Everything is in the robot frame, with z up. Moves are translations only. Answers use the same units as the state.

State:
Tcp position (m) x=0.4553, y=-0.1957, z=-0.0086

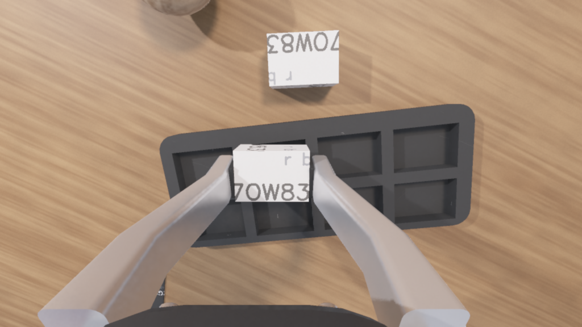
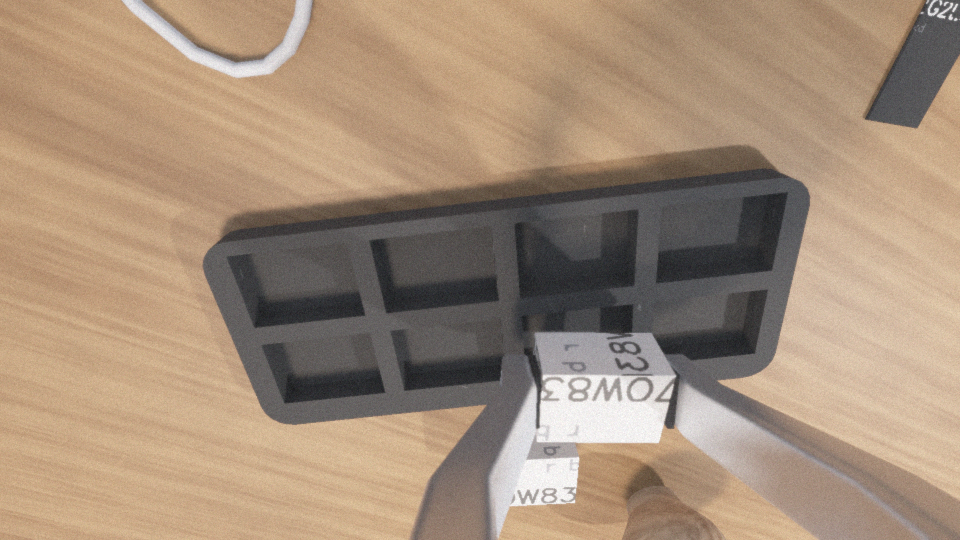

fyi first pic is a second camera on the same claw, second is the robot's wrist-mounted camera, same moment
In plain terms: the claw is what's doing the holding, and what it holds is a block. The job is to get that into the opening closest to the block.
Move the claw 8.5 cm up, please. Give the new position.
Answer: x=0.4553, y=-0.1957, z=0.0764
